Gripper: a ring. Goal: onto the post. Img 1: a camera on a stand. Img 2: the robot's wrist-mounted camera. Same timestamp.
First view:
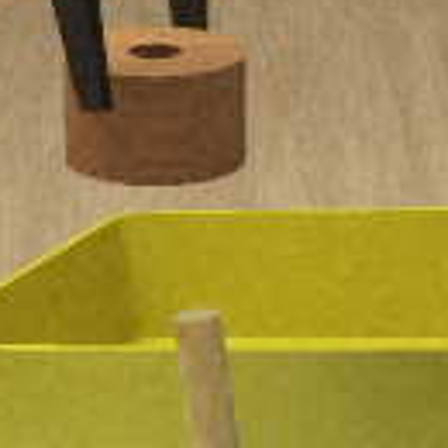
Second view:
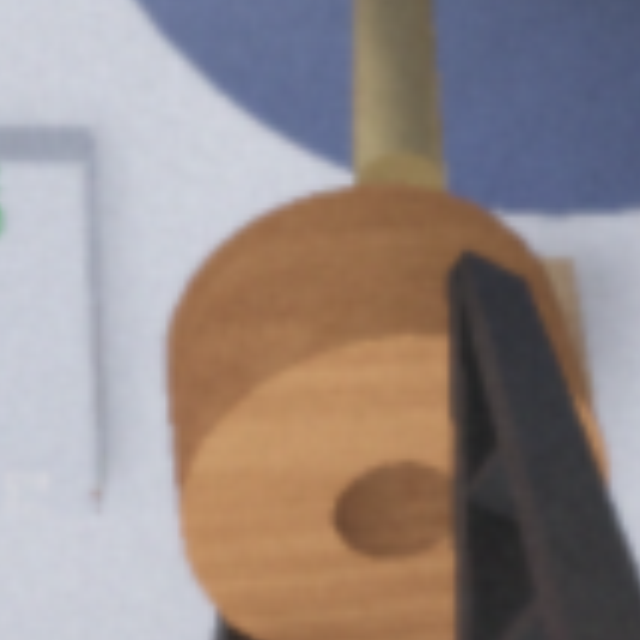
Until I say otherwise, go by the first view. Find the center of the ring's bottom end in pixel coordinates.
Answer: (156, 159)
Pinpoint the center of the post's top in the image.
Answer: (196, 314)
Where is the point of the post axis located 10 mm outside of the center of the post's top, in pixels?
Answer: (188, 259)
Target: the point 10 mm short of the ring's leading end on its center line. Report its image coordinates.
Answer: (155, 103)
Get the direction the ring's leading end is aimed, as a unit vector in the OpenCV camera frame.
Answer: [-0.01, 0.93, 0.36]
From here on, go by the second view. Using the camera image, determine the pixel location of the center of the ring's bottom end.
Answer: (362, 349)
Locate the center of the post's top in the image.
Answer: (399, 193)
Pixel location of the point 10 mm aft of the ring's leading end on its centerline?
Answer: (380, 430)
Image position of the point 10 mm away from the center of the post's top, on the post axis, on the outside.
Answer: (400, 250)
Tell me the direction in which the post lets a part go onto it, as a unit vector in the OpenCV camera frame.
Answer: [0.00, -0.60, 0.80]
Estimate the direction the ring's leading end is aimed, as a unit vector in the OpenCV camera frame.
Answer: [-0.13, -0.66, 0.74]
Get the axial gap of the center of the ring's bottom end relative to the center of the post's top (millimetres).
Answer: 27.8
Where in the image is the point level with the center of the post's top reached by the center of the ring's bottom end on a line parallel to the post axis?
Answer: (363, 178)
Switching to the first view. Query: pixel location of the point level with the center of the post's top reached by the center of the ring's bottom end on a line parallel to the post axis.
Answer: (178, 314)
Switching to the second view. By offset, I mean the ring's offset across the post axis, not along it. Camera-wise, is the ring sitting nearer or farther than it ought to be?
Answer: nearer
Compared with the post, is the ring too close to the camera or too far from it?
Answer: Too close
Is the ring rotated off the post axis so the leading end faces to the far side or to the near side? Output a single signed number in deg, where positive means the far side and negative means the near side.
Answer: -5
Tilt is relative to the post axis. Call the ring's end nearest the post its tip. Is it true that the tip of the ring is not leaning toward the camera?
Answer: No
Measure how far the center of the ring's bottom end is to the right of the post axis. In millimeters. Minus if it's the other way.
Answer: -3.2
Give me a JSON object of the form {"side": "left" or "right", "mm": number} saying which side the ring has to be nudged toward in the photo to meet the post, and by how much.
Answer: {"side": "right", "mm": 3.2}
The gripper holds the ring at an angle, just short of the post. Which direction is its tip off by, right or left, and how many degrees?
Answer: Left, 7 degrees
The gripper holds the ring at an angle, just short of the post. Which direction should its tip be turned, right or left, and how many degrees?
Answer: Right, 7 degrees
